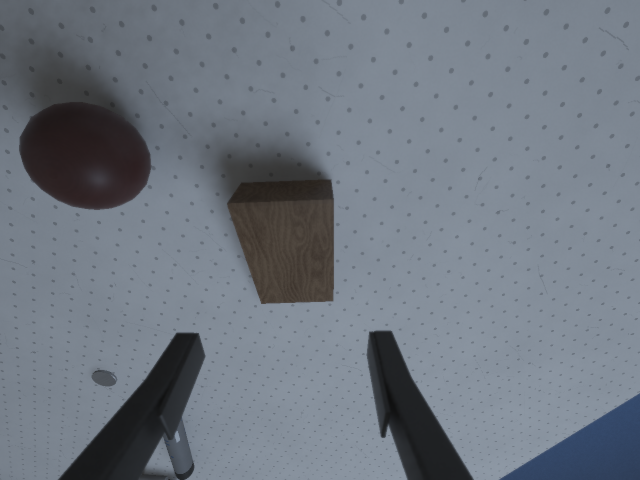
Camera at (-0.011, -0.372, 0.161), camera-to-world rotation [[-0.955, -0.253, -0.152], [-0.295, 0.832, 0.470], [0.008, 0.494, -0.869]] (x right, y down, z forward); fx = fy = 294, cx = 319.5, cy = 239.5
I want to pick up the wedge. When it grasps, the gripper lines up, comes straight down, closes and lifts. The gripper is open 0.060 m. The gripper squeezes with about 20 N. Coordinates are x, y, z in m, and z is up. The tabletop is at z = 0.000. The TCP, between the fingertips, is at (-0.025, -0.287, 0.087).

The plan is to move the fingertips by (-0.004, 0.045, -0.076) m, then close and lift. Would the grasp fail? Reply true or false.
true
